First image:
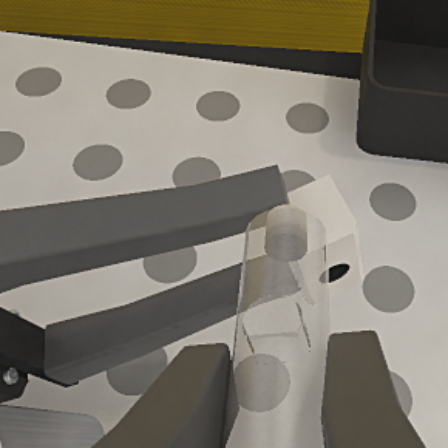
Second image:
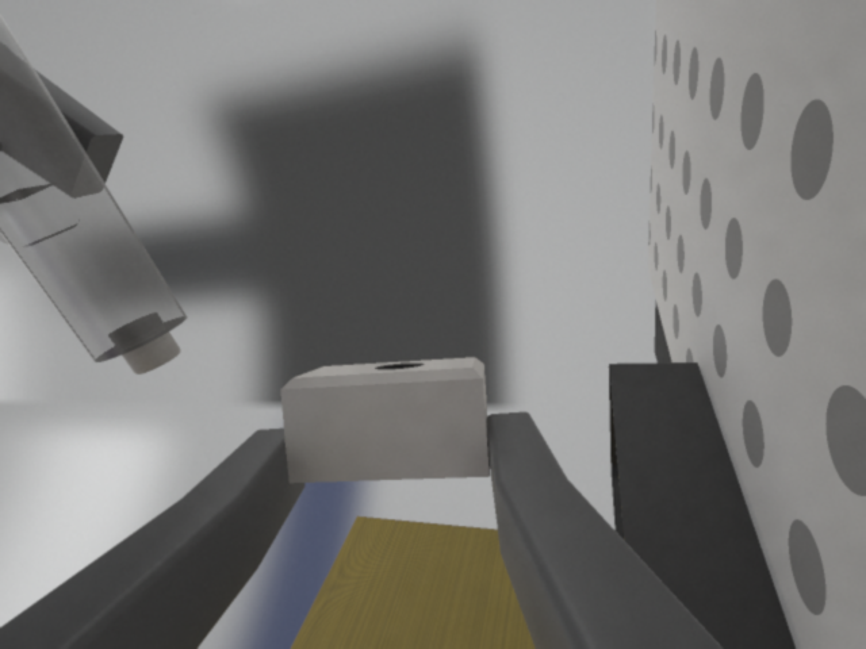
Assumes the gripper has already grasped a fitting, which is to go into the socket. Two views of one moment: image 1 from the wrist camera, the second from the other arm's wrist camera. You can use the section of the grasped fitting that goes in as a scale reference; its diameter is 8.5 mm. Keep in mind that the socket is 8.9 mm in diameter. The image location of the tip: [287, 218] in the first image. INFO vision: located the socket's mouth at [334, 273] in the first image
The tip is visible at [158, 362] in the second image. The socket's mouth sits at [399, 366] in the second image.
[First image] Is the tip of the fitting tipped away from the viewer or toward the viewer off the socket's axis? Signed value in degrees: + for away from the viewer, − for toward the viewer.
17
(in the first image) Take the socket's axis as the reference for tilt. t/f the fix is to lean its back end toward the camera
false
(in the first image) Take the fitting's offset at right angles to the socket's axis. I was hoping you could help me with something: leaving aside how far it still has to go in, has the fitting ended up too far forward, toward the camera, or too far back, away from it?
forward
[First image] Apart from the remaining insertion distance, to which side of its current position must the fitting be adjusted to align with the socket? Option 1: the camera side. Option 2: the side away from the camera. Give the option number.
2
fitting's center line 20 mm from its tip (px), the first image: [284, 296]
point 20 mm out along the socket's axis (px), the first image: [366, 334]
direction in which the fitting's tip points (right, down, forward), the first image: [-0.02, -0.73, 0.68]
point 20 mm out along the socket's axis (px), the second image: [391, 261]
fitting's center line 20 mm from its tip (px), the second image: [93, 263]
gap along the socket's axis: 4 mm
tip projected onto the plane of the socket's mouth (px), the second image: [161, 385]
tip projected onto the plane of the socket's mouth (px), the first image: [279, 203]
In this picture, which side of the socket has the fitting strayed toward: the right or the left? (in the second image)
It has strayed toward the left.
